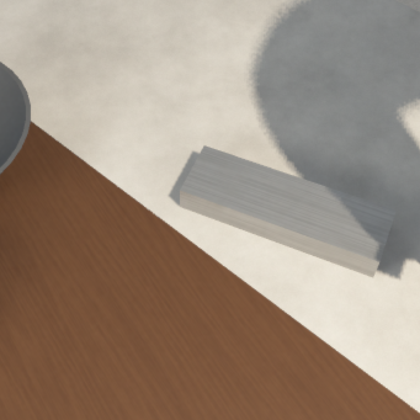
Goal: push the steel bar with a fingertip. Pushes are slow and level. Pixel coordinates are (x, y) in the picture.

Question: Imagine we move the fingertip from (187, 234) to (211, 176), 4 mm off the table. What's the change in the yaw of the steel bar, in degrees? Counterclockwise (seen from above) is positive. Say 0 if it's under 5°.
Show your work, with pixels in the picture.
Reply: In the picture, it goes mostly up.
The center of mass is at (285, 208). Projected to the push's height, it's at (284, 213).
The push's line passes left of the center of mass.
Pushing up, left of the center of mass, turns it clockwise.
Answer: -23
